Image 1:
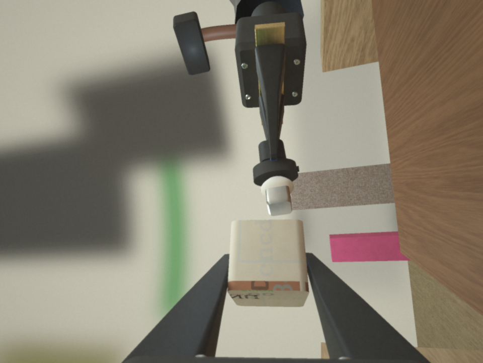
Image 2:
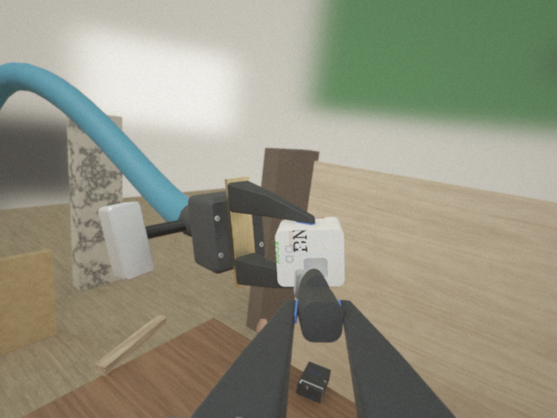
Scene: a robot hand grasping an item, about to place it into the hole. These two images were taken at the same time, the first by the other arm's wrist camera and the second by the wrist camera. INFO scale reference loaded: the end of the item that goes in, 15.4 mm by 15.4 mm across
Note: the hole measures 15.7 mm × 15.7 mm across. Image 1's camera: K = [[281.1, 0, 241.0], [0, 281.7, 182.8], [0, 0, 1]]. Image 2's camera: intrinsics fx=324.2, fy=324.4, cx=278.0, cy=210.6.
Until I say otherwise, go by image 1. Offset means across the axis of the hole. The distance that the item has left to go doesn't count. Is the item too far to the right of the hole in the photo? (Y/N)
Y
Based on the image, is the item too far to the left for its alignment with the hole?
No
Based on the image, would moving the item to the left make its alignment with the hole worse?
No
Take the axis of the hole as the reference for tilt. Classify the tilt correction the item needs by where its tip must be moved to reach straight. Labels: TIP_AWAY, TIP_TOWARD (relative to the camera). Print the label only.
TIP_AWAY
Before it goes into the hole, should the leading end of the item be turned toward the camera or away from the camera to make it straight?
away
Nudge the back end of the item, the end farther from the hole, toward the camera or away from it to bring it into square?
Toward the camera
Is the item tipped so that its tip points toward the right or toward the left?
Its tip points toward the right.
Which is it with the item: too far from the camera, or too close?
Too close to the camera, 6.0 mm.
